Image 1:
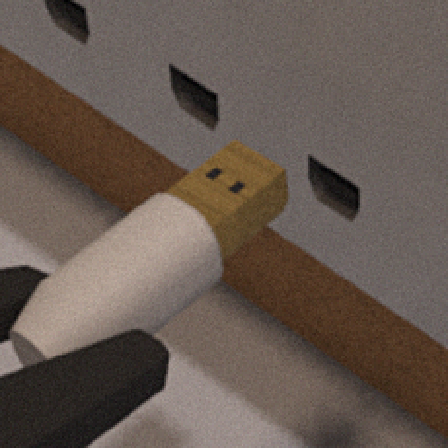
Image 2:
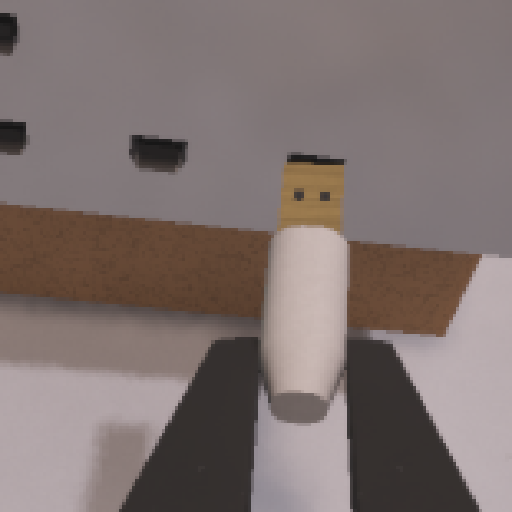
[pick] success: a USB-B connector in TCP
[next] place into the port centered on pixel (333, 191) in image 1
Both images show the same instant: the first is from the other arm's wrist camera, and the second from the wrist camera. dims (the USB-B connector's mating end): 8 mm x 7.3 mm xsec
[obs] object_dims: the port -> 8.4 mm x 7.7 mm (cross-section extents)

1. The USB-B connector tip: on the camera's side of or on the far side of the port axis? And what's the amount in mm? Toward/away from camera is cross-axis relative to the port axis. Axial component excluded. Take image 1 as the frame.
camera's side, 9.2 mm
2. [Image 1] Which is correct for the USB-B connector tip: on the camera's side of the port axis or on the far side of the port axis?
camera's side
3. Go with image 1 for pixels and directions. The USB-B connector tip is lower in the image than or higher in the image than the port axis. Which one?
higher
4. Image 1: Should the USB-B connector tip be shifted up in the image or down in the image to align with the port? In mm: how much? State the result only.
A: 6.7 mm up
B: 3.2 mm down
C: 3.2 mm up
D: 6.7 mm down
D
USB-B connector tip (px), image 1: x=264, y=176
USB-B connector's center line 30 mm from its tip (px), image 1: x=68, y=332
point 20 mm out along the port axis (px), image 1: x=223, y=290
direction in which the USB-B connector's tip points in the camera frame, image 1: [0.64, -0.60, 0.48]
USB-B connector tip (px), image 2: x=313, y=181
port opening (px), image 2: x=313, y=172
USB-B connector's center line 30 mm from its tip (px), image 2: x=301, y=372
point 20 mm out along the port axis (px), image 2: x=309, y=283
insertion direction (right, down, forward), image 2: [0.03, -0.81, 0.59]
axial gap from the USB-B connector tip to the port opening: 10.8 mm
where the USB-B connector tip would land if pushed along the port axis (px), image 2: x=315, y=121
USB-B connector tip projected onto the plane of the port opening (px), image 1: x=325, y=123
